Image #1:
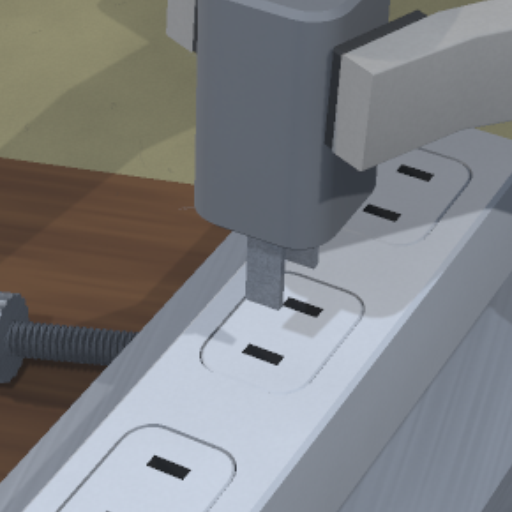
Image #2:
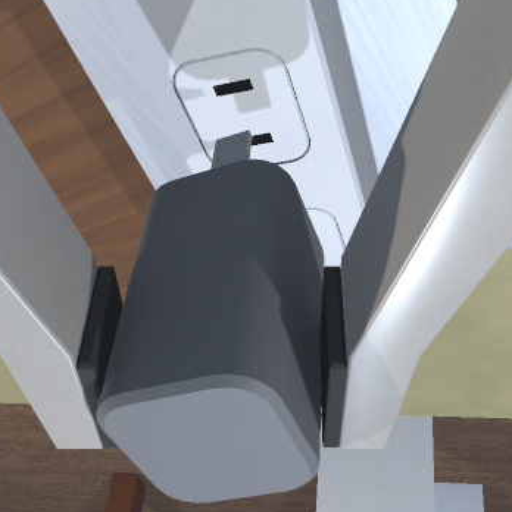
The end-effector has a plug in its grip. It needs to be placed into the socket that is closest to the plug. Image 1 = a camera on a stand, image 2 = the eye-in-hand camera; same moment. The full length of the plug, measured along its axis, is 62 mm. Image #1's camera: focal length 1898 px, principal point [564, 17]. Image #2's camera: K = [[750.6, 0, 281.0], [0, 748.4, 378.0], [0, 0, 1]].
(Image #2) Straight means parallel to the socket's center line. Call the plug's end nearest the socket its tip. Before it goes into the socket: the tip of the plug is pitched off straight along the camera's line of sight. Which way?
Away from the lens

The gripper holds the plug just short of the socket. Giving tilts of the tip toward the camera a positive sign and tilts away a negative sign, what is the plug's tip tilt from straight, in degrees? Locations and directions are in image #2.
-9°

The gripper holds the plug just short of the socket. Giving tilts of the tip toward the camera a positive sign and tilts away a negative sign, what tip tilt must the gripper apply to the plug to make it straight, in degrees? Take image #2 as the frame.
+9°

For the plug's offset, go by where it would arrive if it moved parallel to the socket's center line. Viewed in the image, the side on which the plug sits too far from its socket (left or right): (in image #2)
Right

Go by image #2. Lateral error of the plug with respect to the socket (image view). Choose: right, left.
Right

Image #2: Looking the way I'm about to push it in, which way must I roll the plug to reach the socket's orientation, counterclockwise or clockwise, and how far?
Clockwise, 5°.

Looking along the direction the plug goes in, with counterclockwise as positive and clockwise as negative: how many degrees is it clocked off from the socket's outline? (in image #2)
5°

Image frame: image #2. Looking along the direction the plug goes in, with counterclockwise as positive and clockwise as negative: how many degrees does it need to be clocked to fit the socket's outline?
-5°

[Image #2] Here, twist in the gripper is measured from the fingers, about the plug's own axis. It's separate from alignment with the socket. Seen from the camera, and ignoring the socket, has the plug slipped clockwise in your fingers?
No

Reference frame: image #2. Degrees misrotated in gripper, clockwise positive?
-20°
